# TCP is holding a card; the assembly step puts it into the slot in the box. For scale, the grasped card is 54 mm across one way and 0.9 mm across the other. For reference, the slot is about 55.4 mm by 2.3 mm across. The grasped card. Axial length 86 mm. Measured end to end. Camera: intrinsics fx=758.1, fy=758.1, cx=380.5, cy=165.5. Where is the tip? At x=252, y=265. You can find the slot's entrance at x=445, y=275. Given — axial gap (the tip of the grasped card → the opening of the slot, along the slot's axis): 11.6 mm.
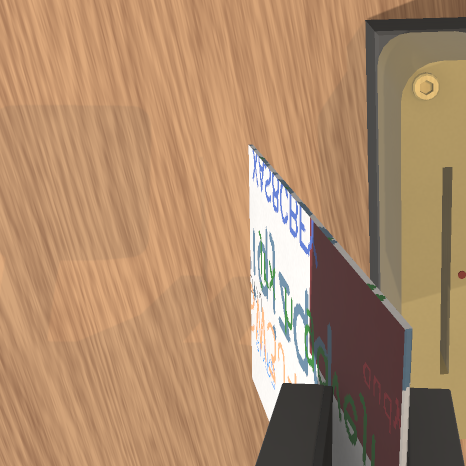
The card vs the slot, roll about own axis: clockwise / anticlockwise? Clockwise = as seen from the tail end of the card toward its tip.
Clockwise

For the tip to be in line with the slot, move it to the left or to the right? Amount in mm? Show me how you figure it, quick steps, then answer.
Tip at x=252, y=265, slot at x=445, y=275
Gap along the axis ≈ 11.6 mm
Pushed straight in, it lands at x=254, y=243
Its miss has a component of 181.0 px to the left
Scale that way ≈ 4.23 px/mm
Offset = 181.0 / 4.23 = 42.8 mm
Final answer: Right, 42.8 mm

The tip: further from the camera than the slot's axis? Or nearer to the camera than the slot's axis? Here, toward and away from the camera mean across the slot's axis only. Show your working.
Tip at x=252, y=265, slot at x=445, y=275
Gap along the axis ≈ 11.6 mm
Pushed straight in, it lands at x=254, y=243
Its miss has a component of 71.5 px nearer to the camera
Scale that way ≈ 3.83 px/mm
Offset = 71.5 / 3.83 = 18.7 mm
Final answer: Nearer

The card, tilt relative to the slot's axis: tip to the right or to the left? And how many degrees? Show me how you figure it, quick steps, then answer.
Tip at x=252, y=265
50 mm back along its center line: x=314, y=383
If it were straight, that would be at x=240, y=406
The difference has a component of 75.8 px to the right
At about 6.49 px/mm, that's 75.8 / 6.49 = 11.7 mm
Its tail end leans asin(11.7 / 50) = 14° that way, so its tip points to the left
Final answer: Left, 14 deg
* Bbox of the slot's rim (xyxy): [439, 167, 452, 374]
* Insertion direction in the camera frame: [-0.12, -0.31, 0.94]
